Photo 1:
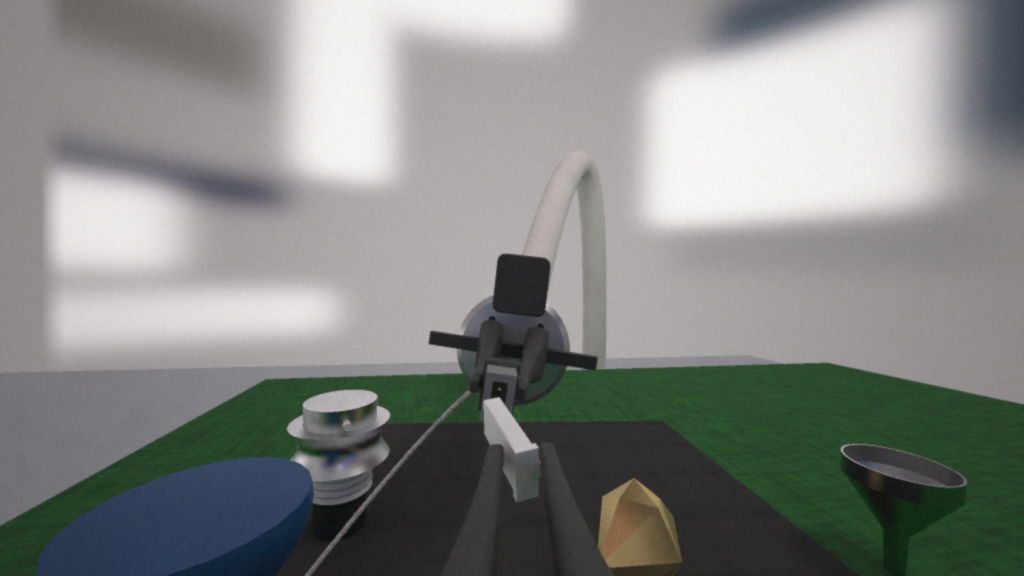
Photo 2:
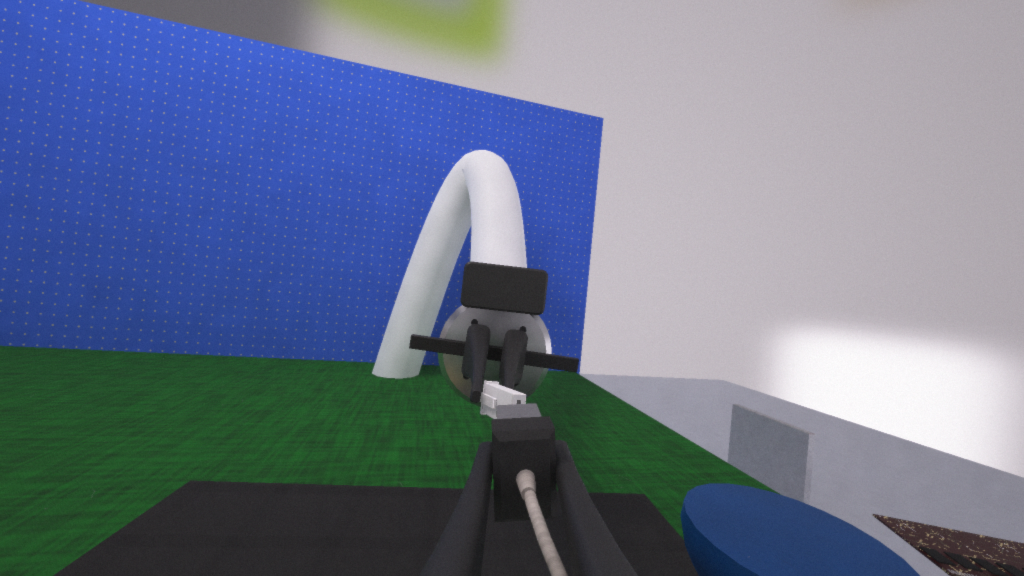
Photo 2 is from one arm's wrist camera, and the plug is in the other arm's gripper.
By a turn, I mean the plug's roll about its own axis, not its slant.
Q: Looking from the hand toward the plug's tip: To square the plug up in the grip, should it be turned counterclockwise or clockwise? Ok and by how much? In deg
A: counterclockwise, 1°
